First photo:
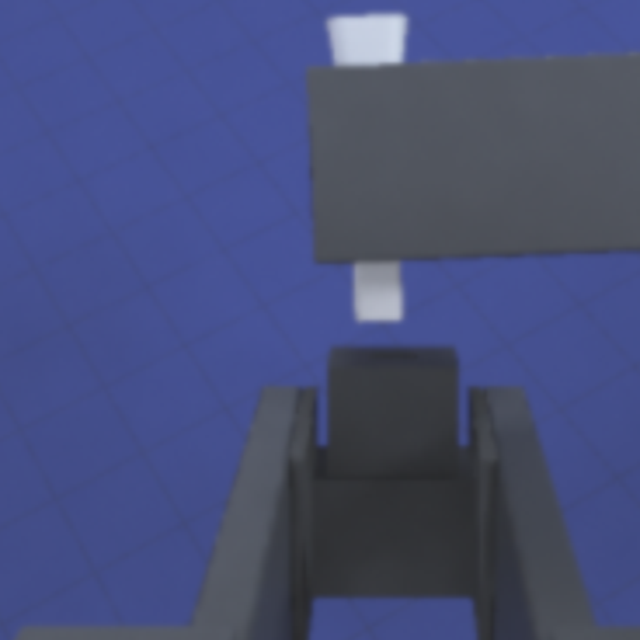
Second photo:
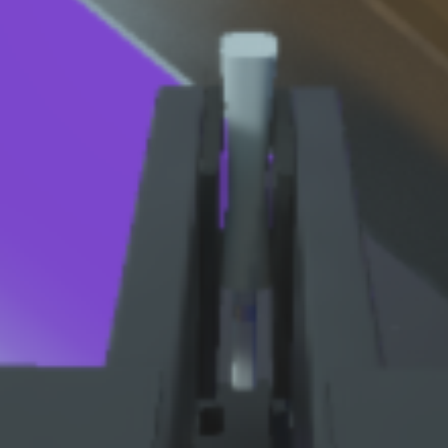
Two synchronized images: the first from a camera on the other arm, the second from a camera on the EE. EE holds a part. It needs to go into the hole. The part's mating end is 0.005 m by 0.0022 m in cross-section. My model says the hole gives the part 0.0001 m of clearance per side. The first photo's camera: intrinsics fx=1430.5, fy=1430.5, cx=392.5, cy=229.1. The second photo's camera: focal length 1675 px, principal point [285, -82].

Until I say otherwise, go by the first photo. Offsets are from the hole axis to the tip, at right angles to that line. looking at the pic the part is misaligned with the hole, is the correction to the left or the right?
to the right

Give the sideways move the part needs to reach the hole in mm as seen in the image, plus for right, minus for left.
+1 mm

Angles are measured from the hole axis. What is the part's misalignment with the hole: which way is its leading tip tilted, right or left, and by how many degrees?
Right, 2 degrees

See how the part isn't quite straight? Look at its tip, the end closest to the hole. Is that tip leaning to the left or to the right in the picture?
Right

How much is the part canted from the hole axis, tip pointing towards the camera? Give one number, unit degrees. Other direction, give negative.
+6

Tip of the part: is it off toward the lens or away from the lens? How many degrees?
Toward the lens, 6°

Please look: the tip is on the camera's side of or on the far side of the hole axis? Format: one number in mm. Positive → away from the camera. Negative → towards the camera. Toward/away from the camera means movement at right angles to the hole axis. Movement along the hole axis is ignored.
+3

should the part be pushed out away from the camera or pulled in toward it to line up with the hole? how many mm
pulled in toward the camera, 3 mm

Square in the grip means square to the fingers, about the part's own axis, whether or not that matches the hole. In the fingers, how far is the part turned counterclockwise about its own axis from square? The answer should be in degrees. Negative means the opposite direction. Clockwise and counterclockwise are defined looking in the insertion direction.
0

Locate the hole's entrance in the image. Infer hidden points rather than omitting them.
[393, 355]

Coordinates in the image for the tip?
[379, 319]

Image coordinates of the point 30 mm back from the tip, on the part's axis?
[367, 41]

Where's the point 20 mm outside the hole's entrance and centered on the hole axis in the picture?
[393, 166]

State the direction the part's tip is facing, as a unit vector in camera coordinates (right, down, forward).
[0.04, 1.00, -0.01]

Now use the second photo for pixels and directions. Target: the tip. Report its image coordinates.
[244, 377]

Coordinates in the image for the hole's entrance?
[211, 420]

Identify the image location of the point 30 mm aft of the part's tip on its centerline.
[248, 70]

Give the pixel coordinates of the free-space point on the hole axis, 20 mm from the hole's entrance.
[188, 223]

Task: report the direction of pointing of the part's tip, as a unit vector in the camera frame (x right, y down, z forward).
[-0.02, 0.98, 0.19]

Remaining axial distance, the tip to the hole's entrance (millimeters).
3 mm

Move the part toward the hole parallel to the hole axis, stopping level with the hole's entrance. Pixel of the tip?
[248, 409]

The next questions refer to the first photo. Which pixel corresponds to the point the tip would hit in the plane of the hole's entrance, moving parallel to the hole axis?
[379, 349]
